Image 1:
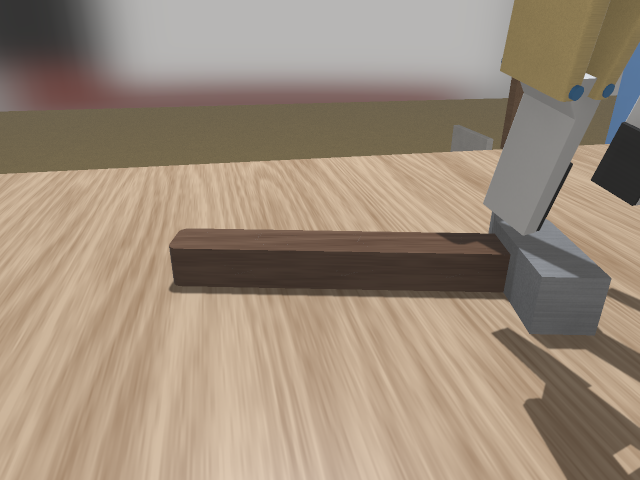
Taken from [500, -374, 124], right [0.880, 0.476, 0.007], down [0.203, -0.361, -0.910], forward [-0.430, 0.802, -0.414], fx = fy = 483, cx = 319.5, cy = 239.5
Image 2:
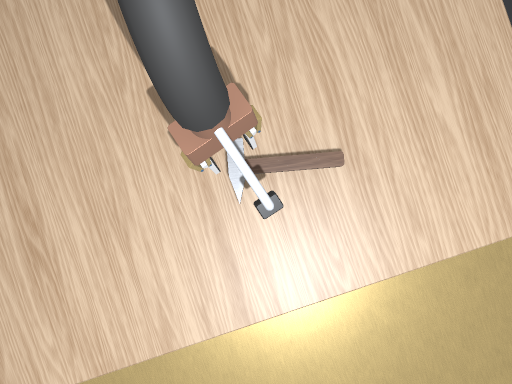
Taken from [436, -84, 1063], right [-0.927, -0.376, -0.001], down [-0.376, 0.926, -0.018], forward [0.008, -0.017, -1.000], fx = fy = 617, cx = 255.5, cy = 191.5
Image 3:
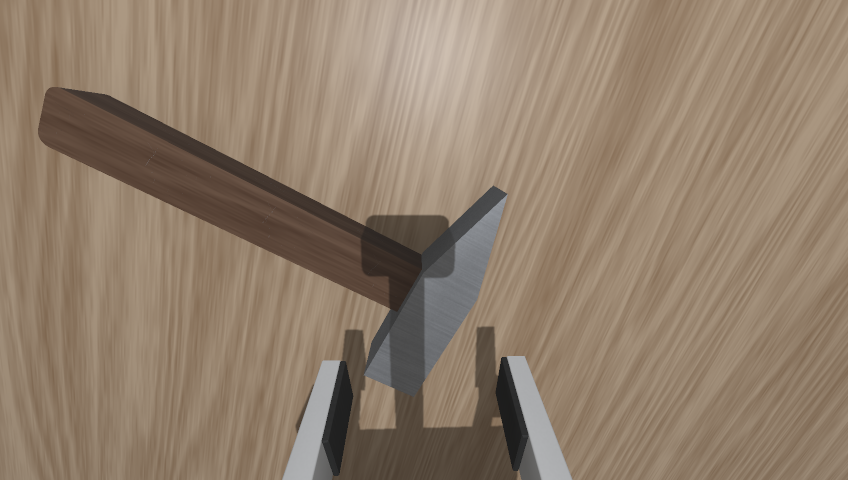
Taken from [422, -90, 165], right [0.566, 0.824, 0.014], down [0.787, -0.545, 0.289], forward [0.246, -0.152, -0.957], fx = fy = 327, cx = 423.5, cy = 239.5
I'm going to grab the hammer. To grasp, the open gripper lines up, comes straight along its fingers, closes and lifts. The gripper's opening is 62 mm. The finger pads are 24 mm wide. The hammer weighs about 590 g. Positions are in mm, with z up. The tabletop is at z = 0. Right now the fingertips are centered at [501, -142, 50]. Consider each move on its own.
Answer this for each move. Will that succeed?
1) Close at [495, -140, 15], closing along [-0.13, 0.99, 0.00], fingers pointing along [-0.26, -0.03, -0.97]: No.
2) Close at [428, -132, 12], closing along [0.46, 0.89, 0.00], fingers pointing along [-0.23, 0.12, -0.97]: No.
